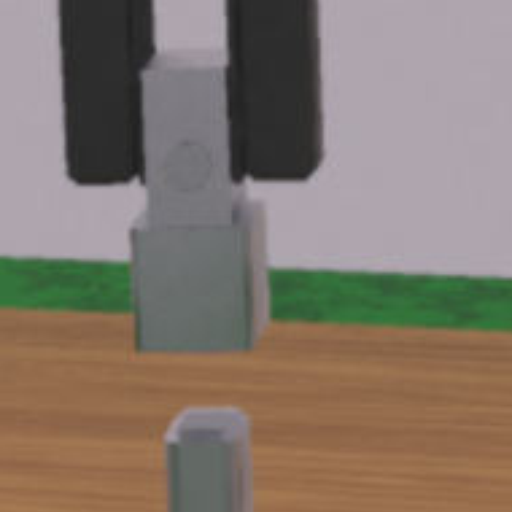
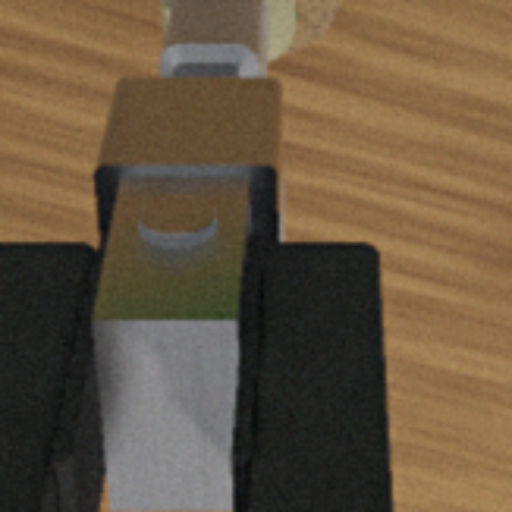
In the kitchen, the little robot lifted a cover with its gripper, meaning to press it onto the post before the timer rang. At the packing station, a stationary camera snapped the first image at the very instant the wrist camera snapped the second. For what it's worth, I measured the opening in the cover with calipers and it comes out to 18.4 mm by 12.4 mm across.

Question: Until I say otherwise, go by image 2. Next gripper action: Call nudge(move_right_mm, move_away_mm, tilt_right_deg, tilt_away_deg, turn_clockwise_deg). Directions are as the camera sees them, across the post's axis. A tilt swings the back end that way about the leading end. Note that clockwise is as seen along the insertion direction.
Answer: nudge(0.0, 0.0, 0, 0, 0)
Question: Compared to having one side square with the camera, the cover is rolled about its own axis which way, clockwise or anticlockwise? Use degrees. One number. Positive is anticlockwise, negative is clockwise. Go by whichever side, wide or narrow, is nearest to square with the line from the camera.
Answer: 9
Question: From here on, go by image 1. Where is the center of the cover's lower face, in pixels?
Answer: [203, 336]
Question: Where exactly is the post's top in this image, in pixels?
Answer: [206, 418]
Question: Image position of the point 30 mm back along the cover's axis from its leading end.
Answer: [194, 128]
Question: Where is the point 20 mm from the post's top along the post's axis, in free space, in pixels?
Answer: [201, 280]
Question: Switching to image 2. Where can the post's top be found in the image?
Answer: [210, 119]
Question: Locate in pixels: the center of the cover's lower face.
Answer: [203, 173]
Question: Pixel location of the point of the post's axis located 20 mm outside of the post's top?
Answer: [197, 214]
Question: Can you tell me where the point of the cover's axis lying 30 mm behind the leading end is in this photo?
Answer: [180, 346]
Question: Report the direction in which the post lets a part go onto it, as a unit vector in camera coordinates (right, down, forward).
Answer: [0.00, -0.53, 0.85]
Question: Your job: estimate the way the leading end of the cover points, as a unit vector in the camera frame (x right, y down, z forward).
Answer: [0.00, -0.53, 0.85]
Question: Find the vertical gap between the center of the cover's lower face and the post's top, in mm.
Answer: 11.9 mm
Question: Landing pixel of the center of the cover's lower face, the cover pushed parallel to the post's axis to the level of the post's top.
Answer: [210, 119]
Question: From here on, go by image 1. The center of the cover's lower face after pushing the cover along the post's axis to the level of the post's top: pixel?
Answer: [206, 418]
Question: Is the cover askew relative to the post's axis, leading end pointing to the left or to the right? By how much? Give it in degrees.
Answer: 0°
